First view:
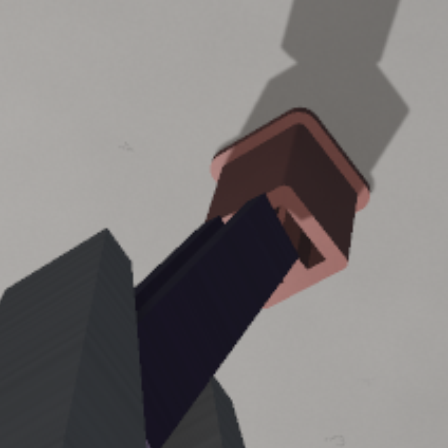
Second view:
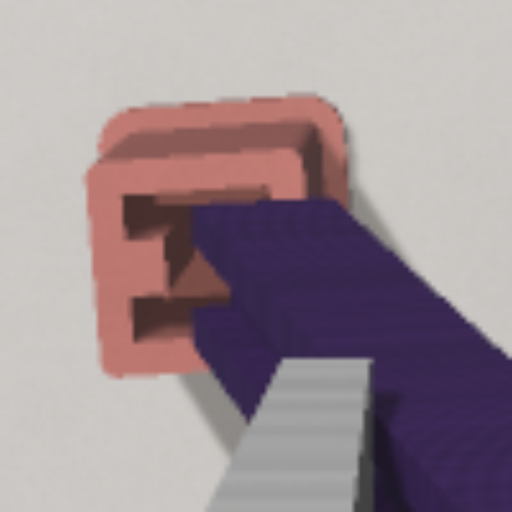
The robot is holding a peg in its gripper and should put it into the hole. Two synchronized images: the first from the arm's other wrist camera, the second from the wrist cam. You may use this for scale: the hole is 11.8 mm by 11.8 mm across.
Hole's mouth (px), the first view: (274, 248)
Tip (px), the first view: (250, 239)
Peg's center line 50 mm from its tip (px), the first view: (162, 339)
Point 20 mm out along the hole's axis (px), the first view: (257, 320)
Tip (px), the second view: (262, 270)
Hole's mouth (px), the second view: (201, 263)
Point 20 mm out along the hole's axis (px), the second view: (171, 307)
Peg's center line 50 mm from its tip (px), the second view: (432, 461)
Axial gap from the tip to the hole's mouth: 5 mm
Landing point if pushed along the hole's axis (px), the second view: (267, 260)
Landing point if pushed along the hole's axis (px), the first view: (255, 223)
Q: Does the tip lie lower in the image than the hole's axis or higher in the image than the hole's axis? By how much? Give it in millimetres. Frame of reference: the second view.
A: 0 mm
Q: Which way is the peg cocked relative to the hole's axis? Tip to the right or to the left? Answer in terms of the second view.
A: Left
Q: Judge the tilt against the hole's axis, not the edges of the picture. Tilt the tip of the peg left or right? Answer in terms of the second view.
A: Right
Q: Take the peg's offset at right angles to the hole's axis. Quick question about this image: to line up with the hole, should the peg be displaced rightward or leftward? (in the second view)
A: It should be displaced leftward.
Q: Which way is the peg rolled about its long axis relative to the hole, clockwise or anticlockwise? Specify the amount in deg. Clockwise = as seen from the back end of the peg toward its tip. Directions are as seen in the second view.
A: Clockwise, 4°
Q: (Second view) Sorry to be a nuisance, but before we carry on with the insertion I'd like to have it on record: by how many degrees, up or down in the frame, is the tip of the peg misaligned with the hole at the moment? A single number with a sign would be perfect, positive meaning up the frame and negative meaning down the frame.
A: +5°
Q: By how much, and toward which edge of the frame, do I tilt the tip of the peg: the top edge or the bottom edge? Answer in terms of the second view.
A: 5° toward the bottom edge
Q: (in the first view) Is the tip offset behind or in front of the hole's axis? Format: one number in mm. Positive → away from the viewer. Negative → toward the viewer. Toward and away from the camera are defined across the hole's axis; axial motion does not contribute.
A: -4
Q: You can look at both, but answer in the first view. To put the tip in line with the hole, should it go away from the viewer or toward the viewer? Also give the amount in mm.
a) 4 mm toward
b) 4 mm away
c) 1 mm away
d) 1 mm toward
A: b
